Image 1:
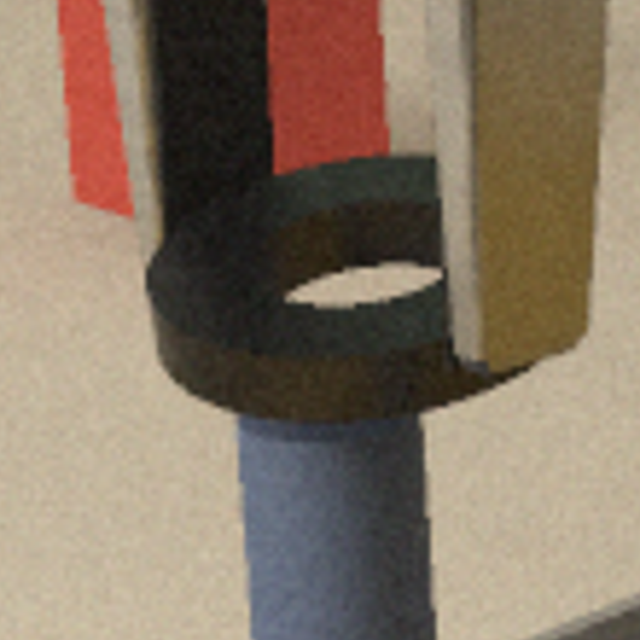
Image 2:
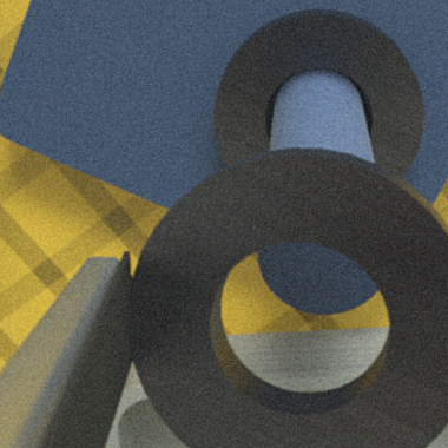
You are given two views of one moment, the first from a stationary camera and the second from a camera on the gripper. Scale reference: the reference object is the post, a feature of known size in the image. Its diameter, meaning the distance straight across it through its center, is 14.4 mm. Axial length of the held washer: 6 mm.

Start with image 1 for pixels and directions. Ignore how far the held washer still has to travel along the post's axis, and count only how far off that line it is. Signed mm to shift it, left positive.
3.7 mm
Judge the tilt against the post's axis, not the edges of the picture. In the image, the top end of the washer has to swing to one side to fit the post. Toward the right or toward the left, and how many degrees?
Toward the right, 4°
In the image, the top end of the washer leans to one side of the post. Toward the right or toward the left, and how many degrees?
Toward the left, 4°
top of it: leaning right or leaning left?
left
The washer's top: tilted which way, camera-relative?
Toward the camera.
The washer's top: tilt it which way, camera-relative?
Away from the camera.
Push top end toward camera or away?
away
